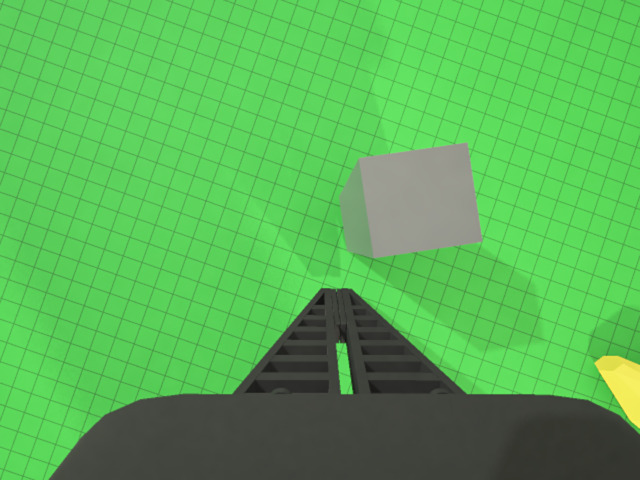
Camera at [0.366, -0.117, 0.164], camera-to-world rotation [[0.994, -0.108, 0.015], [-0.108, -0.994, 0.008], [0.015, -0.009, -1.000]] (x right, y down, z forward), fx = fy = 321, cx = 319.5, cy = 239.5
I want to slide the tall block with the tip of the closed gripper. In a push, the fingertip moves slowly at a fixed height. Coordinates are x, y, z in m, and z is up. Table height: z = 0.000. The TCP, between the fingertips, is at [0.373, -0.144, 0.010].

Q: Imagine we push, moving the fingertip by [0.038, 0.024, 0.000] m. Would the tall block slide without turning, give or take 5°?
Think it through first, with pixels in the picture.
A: The push goes from [335, 297] to [409, 238].
In the picture, it goes mostly right.
The center of mass is at [389, 212]. Projected to the push's height, it's at [376, 218].
The push's line passes below the center of mass.
Pushing right, below the center of mass, turns it counterclockwise.
Answer: No.

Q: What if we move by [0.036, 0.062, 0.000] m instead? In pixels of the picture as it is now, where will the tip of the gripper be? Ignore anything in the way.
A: [396, 161]

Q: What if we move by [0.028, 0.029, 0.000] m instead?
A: [387, 229]

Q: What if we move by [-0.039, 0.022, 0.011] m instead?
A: [244, 261]
